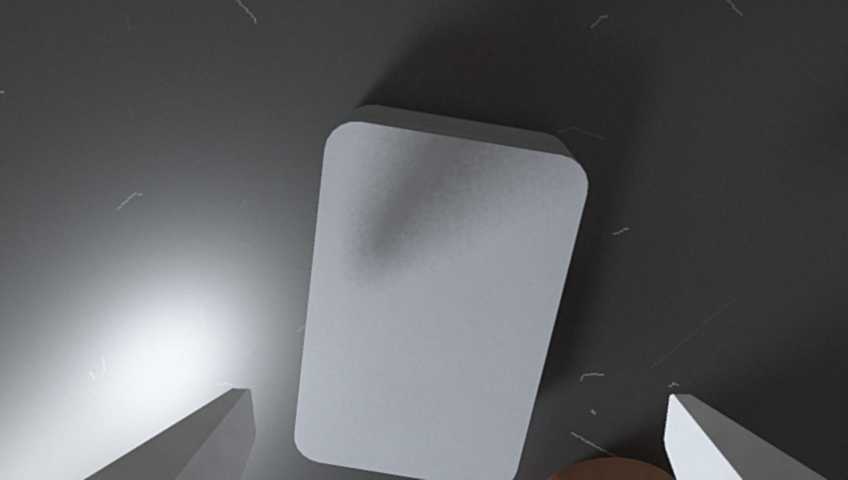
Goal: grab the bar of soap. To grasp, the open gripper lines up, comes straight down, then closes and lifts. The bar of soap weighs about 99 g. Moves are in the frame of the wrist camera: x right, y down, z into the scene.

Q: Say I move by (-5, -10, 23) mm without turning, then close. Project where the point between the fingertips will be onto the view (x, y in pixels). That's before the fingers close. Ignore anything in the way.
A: (428, 340)

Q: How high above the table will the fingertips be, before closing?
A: 31 mm

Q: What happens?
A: The fingers miss it, and close on air.
